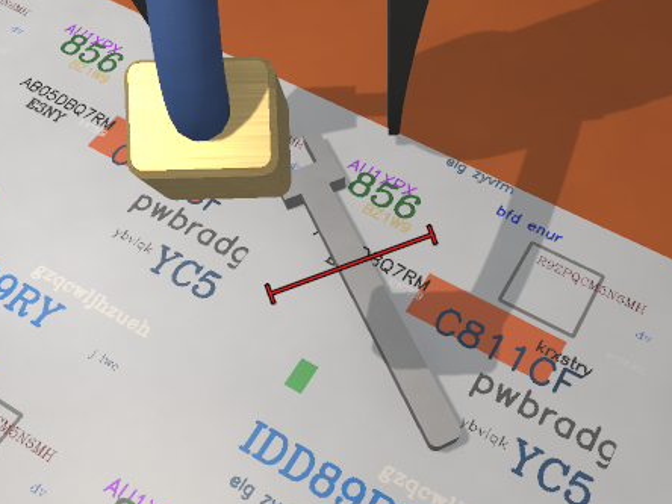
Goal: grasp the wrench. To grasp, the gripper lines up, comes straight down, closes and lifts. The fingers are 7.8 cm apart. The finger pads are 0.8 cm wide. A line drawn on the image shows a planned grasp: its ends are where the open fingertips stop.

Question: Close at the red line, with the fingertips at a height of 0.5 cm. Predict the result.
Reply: It's held firmly, and lifts cleanly.
